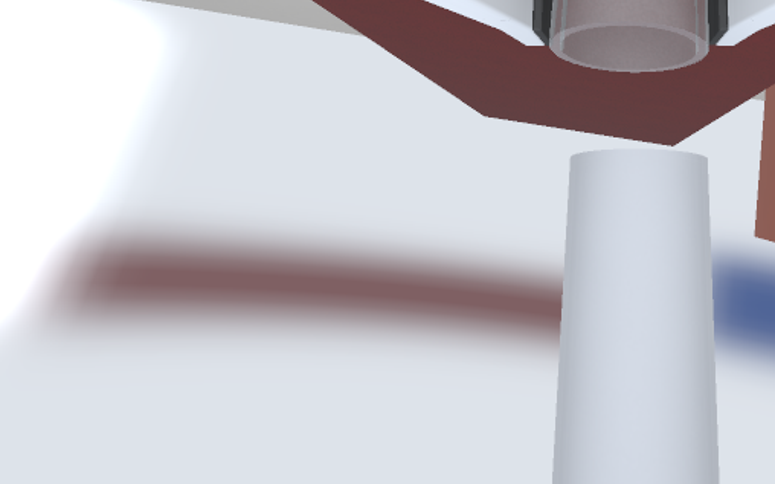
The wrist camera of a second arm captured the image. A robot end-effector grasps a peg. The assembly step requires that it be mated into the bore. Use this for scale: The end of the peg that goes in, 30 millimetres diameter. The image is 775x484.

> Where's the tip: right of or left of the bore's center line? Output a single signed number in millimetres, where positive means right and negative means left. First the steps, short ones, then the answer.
Tip at (638, 159), bore at (628, 50)
Gap along the axis ≈ 25.1 mm
Pushed straight in, it lands at (641, 50)
Its miss has a component of 12.6 px right
Scale that way ≈ 4.24 px/mm
Offset = 12.6 / 4.24 = 3.0 mm
So: 3.0
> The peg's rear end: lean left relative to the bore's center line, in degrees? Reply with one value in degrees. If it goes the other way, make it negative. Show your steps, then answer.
Tip at (638, 159)
50 mm back along its center line: (636, 435)
If it were straight, that would be at (632, 434)
The difference has a component of 3.9 px right
At about 5.39 px/mm, that's 3.9 / 5.39 = 0.7 mm
Its rear end leans asin(0.7 / 50) = 1° that way, so its tip points left
So: -1
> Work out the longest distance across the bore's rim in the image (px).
138
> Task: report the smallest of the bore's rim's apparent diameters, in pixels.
44
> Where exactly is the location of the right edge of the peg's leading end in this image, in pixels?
(707, 160)
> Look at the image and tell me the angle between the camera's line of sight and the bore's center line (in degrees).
72
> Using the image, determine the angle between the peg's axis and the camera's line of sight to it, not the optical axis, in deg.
82
